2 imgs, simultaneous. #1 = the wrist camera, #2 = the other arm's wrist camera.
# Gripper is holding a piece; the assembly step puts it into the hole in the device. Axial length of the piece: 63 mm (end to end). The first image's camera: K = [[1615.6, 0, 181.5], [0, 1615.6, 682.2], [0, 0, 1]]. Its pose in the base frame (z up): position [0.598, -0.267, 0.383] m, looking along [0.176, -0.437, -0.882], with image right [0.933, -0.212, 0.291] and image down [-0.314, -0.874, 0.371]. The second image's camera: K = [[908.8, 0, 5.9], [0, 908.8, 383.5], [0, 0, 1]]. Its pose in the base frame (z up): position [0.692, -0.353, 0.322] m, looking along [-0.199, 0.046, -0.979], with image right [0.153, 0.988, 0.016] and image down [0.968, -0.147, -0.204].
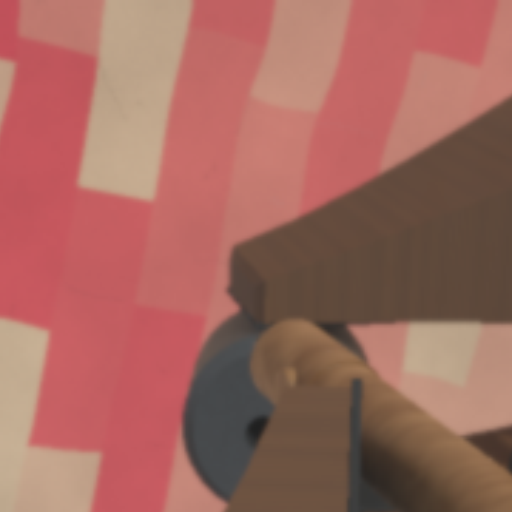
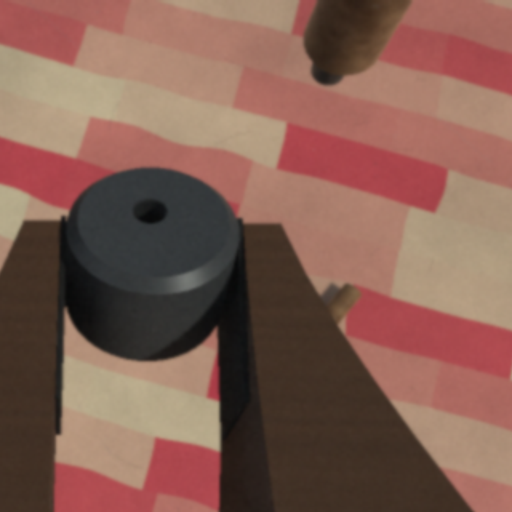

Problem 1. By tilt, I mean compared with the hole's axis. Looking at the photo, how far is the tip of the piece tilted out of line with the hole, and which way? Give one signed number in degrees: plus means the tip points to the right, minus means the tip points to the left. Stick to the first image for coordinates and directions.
-21°
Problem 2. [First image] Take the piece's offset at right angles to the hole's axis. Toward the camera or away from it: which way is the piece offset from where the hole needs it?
Toward
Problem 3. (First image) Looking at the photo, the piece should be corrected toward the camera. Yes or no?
No
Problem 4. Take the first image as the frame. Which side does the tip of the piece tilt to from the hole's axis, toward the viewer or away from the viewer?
away
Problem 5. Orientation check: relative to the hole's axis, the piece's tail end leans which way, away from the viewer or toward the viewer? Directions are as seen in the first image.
toward
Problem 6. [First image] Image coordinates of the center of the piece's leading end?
[271, 345]
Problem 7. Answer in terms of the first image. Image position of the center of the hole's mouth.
[264, 434]
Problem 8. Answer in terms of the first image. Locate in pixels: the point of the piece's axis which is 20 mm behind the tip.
[345, 406]
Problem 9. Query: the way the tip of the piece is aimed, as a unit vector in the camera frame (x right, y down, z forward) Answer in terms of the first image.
[-0.27, -0.44, 0.85]
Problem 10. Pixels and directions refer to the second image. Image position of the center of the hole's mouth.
[149, 211]
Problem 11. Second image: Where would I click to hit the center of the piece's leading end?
[327, 71]
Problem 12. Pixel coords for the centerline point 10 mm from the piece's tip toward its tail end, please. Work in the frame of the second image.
[356, 13]
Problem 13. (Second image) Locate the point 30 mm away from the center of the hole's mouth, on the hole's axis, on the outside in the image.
[175, 3]
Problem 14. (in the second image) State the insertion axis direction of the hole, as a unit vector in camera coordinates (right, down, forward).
[0.04, 0.56, 0.83]
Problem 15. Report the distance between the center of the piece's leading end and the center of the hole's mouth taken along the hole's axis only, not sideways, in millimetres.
22.8
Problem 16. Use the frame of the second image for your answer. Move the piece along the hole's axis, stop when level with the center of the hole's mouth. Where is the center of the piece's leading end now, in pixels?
[283, 220]
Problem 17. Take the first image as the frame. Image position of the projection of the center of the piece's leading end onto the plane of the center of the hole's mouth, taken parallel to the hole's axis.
[278, 288]
